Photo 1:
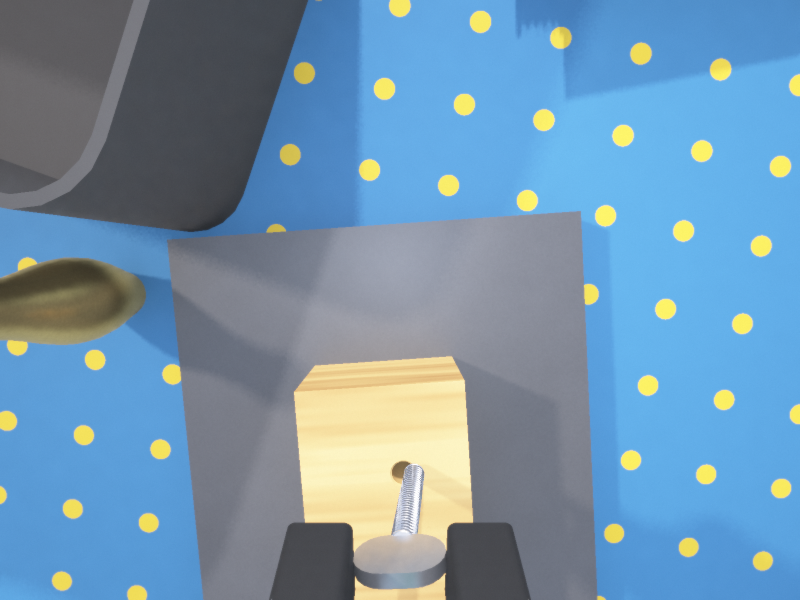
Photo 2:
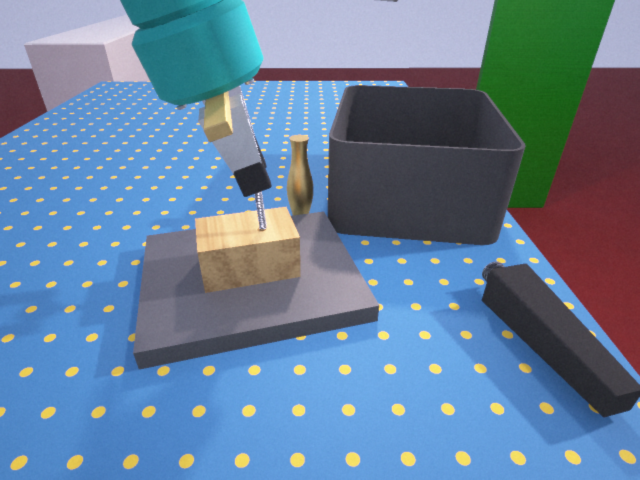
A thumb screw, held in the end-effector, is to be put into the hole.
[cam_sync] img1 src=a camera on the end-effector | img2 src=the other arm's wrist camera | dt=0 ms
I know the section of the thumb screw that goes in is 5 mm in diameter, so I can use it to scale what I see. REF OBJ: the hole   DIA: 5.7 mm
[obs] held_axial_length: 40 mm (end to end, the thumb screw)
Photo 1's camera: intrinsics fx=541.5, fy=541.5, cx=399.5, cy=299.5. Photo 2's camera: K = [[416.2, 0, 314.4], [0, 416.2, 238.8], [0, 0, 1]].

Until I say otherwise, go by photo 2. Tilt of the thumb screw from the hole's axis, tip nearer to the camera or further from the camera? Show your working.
Tip at (263, 227)
20 mm back along its center line: (259, 199)
If it were straight, that would be at (260, 200)
The difference has a component of 1.4 px further from the camera
At about 0.76 px/mm, that's 1.4 / 0.76 = 1.8 mm
Its tail end leans asin(1.8 / 20) = 5° that way, so its tip points nearer to the camera
Answer: nearer
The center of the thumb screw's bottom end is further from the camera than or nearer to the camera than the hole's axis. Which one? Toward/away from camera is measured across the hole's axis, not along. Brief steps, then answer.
Photo 2: tip at (263, 227), hole at (261, 228)
Photo 1: tip at (414, 472), hole at (403, 473)
Let g be the gap along the axis, d the offset away from photo 2's camera, and s the offset to the right in photo 2
s ≈ 1.2 mm
In photo 2 it looks 0.6 mm out along the axis: 0.85 g + 0.53 d = 0.6
In photo 1 it looks 2.6 mm across the axis (right is positive): -1.0 d + 0.07 s = 2.6
Solving: g = 2.3 mm, d = -2.5 mm
Answer: nearer
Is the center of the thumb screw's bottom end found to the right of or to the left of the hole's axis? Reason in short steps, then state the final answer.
Tip at (263, 227), hole at (261, 228)
Gap along the axis ≈ 2.2 mm
Pushed straight in, it lands at (263, 230)
Its miss has a component of 1.8 px to the right
Scale that way ≈ 1.56 px/mm
Offset = 1.8 / 1.56 = 1.2 mm
Answer: right
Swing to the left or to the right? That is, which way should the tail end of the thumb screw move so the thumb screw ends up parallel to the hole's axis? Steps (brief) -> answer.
Tip at (263, 227)
20 mm back along its center line: (259, 199)
If it were straight, that would be at (260, 200)
The difference has a component of 1.8 px to the left
At about 1.64 px/mm, that's 1.8 / 1.64 = 1.1 mm
Its tail end leans asin(1.1 / 20) = 3° that way, so its tip points to the right
Answer: right
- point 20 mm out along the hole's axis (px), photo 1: (404, 512)
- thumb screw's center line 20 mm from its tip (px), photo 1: (407, 517)
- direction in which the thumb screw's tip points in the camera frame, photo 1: [0.10, -0.13, 0.99]
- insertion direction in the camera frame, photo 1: [0.00, -0.08, 1.00]
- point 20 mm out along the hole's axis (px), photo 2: (259, 201)
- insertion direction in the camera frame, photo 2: [0.00, 0.83, 0.55]
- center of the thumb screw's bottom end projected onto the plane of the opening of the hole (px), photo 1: (414, 469)
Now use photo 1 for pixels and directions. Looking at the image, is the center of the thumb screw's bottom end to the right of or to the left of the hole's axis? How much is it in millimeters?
right, 2.6 mm
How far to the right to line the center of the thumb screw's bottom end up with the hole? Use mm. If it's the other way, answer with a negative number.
-2.6
